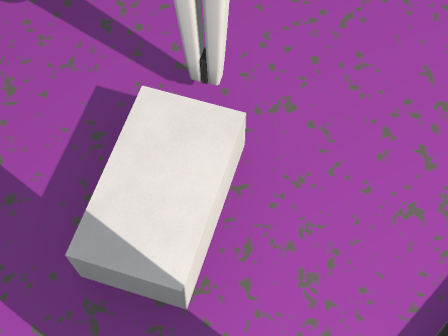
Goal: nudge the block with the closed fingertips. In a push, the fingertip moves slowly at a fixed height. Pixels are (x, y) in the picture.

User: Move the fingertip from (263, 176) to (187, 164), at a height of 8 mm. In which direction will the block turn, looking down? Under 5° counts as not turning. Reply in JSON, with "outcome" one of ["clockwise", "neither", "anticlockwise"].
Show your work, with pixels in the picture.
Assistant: In the picture, it goes mostly left.
The center of mass is at (163, 194). Projected to the push's height, it's at (165, 201).
The push's line passes above the center of mass.
Pushing left, above the center of mass, turns it counterclockwise.
Answer: {"outcome": "anticlockwise"}
